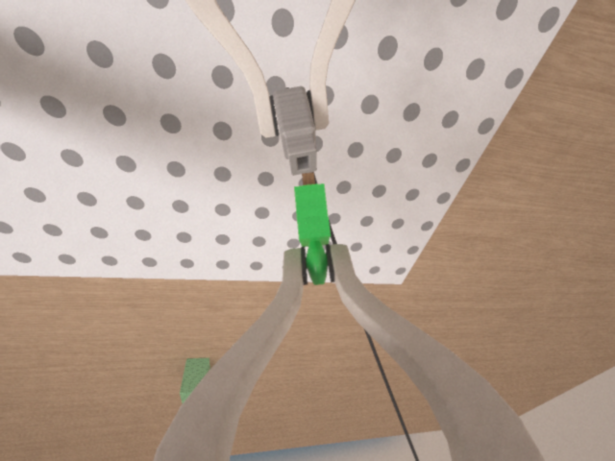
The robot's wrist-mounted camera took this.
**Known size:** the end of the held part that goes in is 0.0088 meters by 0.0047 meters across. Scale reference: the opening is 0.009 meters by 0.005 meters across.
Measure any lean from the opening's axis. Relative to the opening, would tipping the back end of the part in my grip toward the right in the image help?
Yes
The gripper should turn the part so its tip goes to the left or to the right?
So the tip goes to the left.
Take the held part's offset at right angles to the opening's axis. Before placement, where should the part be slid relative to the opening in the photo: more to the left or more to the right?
It should be slid more to the left.
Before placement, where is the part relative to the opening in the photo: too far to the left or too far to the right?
It's too far to the right.
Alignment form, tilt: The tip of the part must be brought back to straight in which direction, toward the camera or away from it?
The tip must be brought back 8° away from the camera.
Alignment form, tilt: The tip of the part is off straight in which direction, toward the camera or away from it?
The tip is off straight by 8° toward the camera.
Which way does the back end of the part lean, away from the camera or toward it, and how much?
Away from the camera, 8 degrees.
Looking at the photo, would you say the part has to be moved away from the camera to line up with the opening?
Yes
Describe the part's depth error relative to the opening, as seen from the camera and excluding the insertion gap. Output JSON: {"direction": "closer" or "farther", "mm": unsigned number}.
{"direction": "closer", "mm": 1.9}
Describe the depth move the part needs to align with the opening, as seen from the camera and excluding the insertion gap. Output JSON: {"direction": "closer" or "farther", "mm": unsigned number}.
{"direction": "farther", "mm": 1.9}
